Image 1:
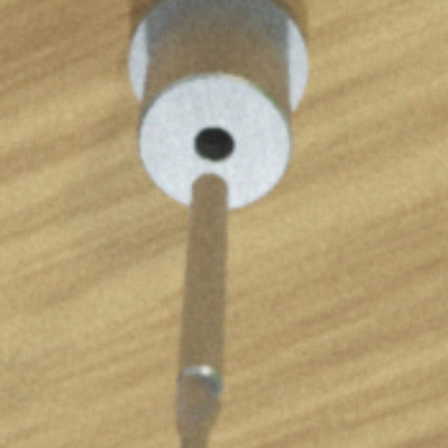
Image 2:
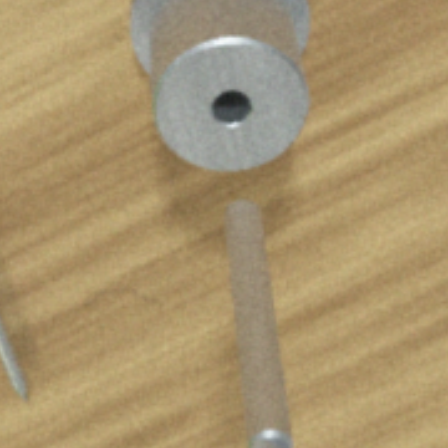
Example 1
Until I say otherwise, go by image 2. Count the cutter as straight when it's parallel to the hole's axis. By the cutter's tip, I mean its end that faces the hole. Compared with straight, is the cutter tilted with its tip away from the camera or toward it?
It's tilted with its tip toward the camera.
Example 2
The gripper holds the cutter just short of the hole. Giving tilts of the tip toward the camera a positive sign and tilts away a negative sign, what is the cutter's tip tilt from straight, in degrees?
+2°
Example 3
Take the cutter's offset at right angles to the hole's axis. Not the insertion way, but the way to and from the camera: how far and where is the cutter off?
3.1 mm too far from the camera
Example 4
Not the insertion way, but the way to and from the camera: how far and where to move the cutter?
3.1 mm closer to the camera
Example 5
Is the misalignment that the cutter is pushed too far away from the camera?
Yes
